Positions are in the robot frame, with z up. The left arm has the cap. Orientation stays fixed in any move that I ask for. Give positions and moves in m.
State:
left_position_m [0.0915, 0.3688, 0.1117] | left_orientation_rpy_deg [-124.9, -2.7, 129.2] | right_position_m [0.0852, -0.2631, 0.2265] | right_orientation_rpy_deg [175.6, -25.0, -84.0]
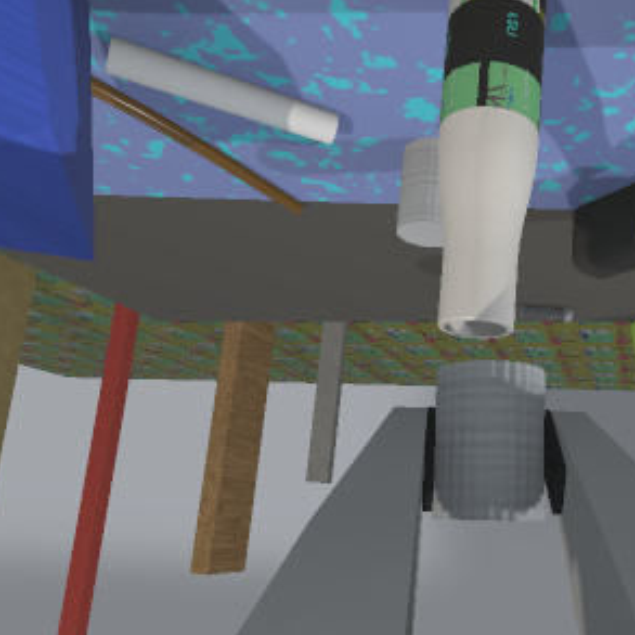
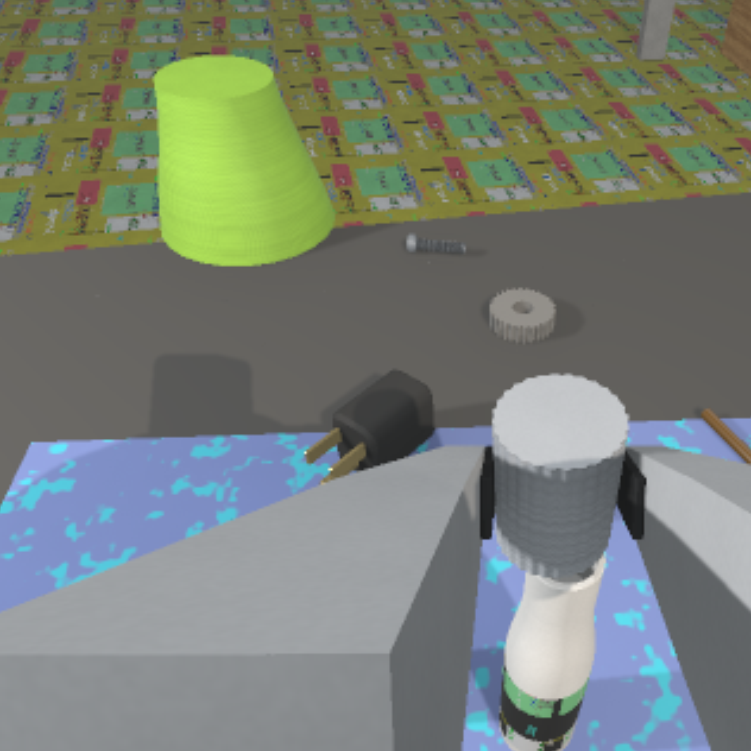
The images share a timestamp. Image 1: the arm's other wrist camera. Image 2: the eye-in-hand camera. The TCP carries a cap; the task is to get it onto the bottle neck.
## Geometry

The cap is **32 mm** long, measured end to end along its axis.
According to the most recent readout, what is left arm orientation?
[-124.9, -2.7, 129.2]
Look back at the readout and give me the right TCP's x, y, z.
[0.0852, -0.2631, 0.2265]
